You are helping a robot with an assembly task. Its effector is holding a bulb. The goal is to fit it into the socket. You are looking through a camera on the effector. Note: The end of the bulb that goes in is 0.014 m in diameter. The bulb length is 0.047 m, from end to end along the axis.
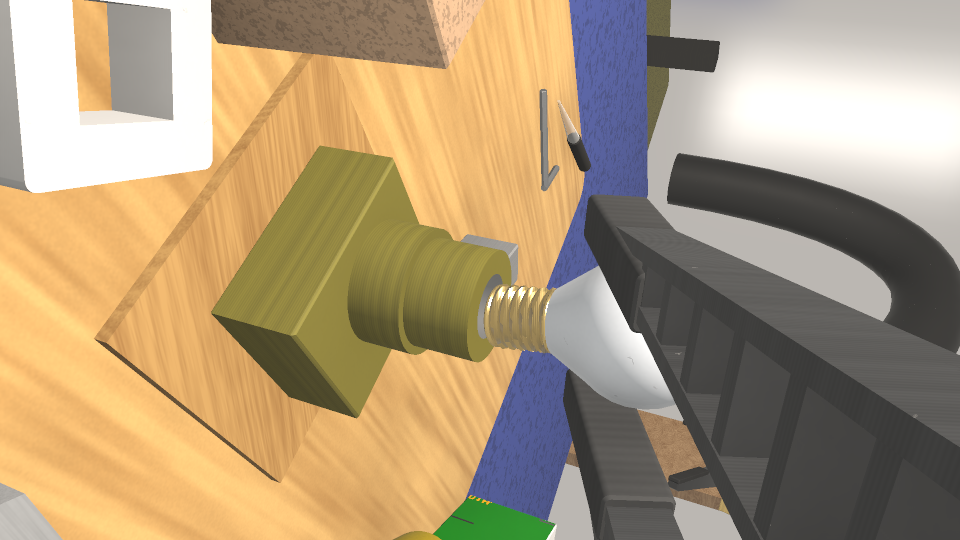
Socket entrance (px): (490,306)
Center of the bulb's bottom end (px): (497,315)
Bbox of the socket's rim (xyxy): [477, 273, 503, 338]
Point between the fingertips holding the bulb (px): (603,306)
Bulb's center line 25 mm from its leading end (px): (609,326)
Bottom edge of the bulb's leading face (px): (493,346)
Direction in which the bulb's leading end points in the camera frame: [-0.88, -0.06, 0.47]
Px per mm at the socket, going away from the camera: 1.5
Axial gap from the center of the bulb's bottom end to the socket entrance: 3.1 mm
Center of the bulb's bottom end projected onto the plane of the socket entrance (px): (484,312)
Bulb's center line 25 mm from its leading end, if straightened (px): (611,342)
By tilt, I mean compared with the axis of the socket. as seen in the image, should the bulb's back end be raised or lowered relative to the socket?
it should be lowered.
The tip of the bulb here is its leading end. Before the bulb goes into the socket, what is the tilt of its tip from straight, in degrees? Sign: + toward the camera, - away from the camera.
-9°
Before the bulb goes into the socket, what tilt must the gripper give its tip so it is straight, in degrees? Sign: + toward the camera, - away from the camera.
+9°
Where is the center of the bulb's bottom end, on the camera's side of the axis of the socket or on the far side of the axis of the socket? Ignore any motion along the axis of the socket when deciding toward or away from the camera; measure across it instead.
Camera's side
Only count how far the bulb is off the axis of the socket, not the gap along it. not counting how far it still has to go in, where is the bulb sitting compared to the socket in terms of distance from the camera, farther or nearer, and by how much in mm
nearer, 3.2 mm
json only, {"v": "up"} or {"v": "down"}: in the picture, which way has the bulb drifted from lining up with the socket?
{"v": "down"}
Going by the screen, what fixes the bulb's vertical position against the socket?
Bring it higher
